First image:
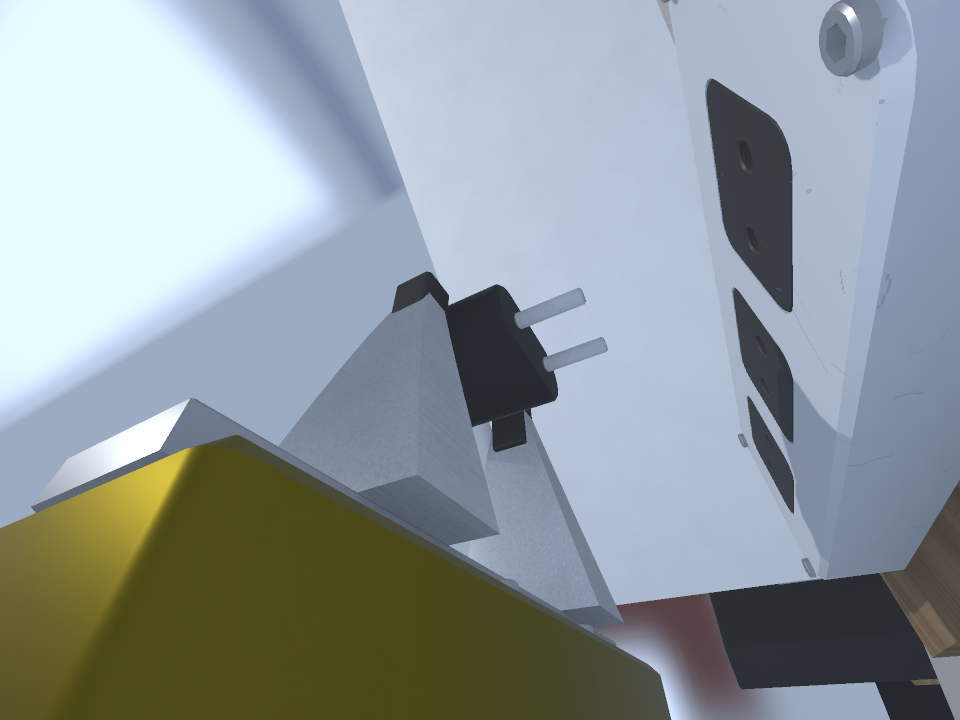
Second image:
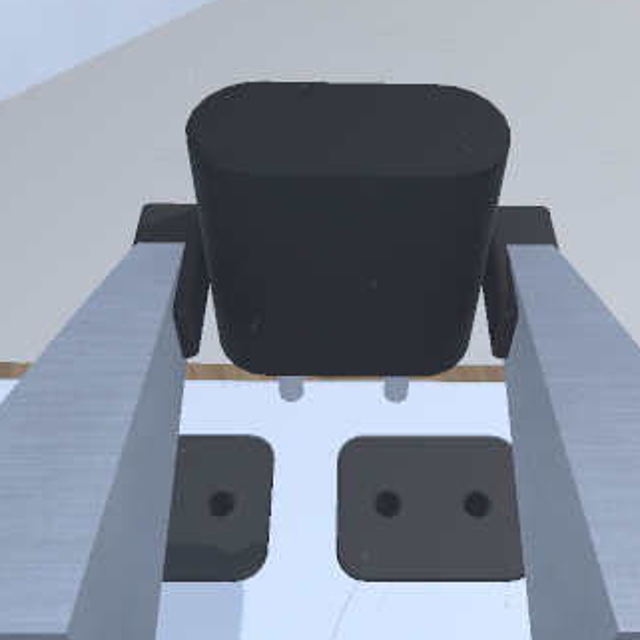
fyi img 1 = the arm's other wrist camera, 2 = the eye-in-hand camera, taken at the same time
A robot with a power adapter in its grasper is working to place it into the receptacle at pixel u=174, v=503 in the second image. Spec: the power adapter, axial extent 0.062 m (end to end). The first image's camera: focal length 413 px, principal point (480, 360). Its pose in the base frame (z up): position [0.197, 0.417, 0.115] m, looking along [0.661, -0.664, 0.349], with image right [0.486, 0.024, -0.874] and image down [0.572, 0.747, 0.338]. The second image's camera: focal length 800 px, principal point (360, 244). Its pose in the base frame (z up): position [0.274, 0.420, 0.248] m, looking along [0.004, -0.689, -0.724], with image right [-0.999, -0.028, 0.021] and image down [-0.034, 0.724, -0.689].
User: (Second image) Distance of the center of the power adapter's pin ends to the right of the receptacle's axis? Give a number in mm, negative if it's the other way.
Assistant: 35

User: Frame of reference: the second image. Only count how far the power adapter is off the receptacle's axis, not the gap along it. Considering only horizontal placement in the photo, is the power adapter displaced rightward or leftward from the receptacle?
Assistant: It's displaced rightward.

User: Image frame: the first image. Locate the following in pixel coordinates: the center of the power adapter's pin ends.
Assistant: (595, 320)

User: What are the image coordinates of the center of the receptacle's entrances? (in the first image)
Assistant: (762, 366)

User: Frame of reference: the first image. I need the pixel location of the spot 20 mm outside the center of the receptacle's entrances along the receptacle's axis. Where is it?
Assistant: (686, 389)

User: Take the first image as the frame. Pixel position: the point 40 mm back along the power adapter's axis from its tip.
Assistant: (462, 370)

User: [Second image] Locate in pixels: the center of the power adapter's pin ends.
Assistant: (343, 393)

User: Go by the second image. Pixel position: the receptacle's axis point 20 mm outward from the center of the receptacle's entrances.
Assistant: (159, 455)

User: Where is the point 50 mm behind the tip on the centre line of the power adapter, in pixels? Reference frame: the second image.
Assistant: (347, 191)

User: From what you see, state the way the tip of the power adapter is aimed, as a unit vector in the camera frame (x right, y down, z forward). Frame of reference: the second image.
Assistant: [-0.03, 0.69, 0.72]

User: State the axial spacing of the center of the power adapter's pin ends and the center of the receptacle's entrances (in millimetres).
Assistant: 36 mm

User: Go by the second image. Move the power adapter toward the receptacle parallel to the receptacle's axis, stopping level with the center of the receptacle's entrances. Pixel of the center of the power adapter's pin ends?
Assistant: (342, 485)

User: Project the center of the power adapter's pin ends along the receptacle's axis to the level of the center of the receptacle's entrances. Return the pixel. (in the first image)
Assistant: (746, 263)

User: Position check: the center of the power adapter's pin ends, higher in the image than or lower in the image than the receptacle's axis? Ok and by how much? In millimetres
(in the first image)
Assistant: higher, 26 mm

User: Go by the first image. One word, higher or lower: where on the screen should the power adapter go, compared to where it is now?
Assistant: lower

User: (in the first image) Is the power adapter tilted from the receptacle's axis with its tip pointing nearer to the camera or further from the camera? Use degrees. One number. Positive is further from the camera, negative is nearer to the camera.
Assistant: 0.2

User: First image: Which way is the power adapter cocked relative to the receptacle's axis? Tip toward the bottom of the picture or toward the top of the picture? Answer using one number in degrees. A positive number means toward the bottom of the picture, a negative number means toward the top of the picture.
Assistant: 0.3
